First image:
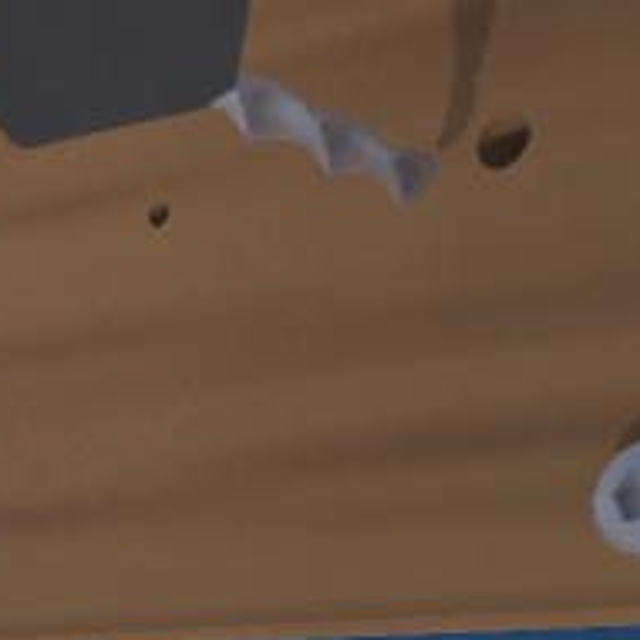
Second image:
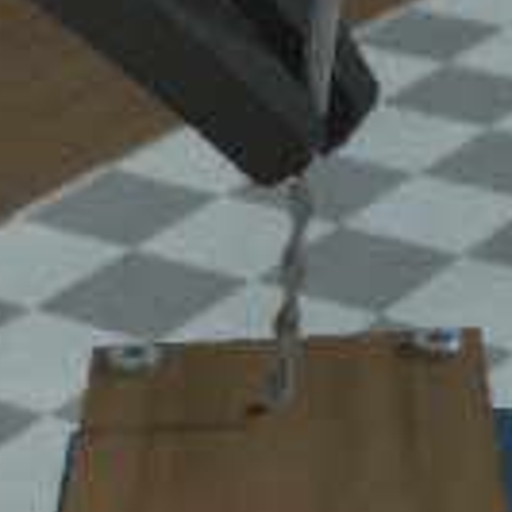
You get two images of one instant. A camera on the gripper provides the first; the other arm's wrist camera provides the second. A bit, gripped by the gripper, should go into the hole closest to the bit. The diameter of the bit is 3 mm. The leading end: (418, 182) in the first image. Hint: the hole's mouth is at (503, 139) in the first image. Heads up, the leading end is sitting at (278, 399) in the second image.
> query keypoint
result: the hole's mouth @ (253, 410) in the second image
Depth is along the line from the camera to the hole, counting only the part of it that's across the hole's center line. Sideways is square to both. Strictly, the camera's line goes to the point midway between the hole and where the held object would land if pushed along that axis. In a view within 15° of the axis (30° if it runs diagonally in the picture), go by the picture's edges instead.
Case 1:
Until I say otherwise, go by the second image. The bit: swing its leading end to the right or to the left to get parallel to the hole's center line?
Right
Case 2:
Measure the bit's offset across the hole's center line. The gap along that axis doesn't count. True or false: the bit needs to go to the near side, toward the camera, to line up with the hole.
False
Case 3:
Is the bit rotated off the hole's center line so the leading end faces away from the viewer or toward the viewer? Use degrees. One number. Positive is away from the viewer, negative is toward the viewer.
-2
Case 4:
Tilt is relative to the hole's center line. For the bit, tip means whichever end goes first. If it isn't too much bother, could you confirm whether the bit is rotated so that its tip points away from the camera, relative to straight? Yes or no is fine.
No
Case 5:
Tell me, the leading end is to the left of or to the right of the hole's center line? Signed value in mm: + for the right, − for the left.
3
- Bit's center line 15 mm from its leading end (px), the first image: (271, 115)
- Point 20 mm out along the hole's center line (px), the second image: (237, 253)
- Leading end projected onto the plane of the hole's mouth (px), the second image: (280, 423)
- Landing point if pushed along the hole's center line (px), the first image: (447, 204)
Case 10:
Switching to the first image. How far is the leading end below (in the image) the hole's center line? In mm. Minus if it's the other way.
5
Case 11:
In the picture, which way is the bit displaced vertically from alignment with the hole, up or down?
Down
